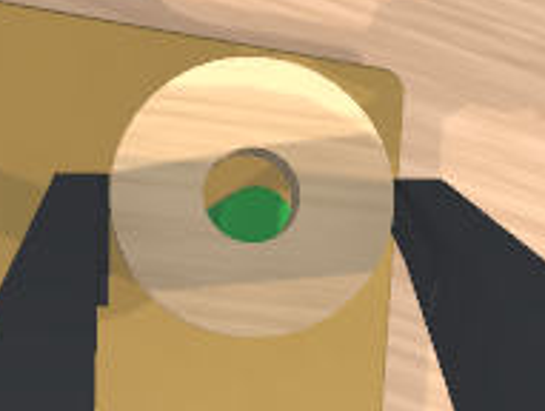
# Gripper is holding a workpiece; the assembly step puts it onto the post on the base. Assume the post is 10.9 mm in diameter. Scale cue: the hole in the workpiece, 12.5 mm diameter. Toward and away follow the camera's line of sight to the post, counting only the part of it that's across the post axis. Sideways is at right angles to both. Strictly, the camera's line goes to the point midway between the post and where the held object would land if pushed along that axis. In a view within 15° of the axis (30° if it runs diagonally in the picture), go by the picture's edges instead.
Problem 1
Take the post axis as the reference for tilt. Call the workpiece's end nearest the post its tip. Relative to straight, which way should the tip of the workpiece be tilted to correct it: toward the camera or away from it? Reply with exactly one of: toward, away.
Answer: toward

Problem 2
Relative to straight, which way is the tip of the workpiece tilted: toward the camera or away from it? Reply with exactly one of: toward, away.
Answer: away

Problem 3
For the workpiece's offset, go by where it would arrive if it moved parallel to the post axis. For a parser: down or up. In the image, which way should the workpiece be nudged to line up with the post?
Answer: down

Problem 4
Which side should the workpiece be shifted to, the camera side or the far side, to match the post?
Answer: The far side, 2 mm.

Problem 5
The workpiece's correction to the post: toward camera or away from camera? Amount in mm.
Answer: Away from camera, 2 mm.
